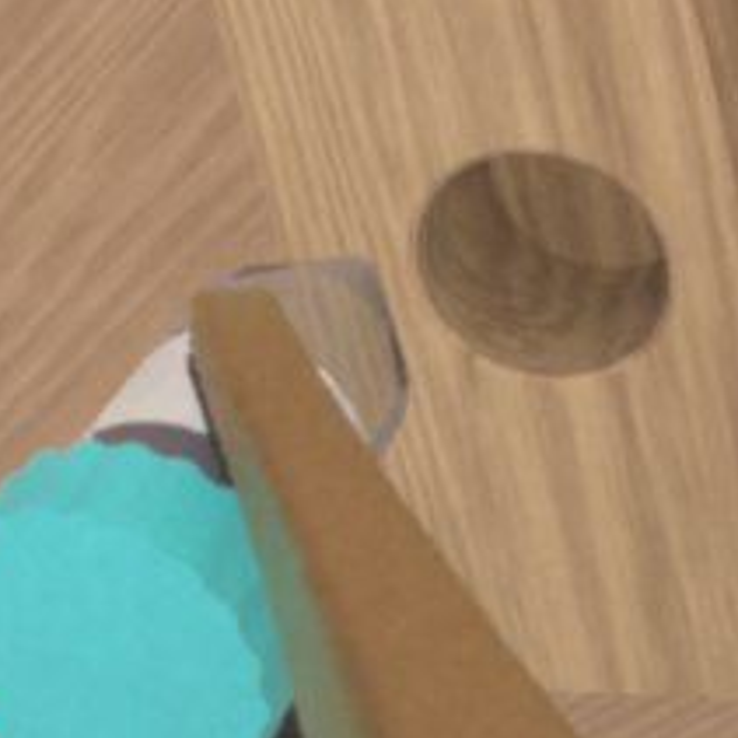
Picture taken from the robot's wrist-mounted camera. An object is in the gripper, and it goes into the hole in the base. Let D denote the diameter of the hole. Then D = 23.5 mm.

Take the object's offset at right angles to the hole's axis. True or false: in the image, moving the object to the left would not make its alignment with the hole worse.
False

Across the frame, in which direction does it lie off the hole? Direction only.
left

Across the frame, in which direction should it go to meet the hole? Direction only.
right

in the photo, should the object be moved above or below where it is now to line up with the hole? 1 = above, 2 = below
2

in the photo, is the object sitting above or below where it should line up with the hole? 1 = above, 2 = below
1

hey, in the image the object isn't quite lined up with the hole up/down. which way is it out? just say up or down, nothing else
up

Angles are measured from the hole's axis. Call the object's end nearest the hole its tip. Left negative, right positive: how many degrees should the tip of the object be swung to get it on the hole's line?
2°
